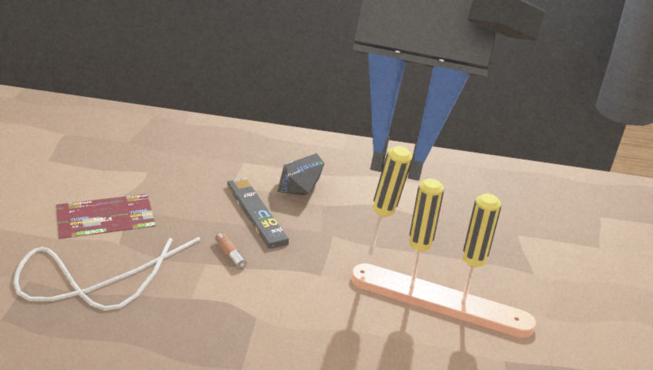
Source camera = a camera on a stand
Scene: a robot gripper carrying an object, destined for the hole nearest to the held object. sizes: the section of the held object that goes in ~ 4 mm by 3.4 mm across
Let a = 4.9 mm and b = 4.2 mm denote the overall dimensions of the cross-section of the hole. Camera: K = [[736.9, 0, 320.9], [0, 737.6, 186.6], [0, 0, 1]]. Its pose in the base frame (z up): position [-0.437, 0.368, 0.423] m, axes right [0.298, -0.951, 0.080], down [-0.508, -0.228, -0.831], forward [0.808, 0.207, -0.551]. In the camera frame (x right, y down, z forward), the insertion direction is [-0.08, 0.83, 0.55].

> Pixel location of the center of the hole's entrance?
[362, 271]
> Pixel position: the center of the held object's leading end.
[369, 253]
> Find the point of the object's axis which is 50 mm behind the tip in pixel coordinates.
[383, 210]
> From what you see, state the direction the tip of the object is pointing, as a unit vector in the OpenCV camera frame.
[-0.18, 0.77, 0.61]
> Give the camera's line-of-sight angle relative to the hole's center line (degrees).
50 deg
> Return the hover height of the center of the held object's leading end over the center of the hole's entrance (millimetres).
15.4 mm
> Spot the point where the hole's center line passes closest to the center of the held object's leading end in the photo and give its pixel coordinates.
[364, 258]
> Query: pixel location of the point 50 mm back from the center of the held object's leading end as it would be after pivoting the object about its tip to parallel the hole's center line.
[376, 207]
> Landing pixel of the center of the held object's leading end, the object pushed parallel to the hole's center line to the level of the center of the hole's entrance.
[367, 267]
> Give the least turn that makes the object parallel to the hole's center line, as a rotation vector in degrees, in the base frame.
[-7, 3, 0]
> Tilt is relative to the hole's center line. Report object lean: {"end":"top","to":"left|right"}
{"end":"top","to":"right"}
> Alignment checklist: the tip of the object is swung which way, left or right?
left
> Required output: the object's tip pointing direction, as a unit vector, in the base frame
[0.05, 0.12, -0.99]
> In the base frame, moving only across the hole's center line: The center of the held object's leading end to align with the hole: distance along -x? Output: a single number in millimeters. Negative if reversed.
7.5
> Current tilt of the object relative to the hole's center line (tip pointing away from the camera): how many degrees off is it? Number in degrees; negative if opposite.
4
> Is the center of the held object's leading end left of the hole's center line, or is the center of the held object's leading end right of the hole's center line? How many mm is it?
right, 4.2 mm
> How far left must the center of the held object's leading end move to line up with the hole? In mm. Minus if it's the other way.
4.2
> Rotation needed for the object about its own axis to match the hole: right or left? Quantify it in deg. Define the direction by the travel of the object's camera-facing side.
Hard to tell from this view: probably between 28 deg left and 51 deg right. A closer look or another angle would help.
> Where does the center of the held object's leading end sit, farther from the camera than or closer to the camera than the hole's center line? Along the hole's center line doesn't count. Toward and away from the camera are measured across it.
farther
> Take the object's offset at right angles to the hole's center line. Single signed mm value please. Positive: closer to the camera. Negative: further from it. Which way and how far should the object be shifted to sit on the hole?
6.9
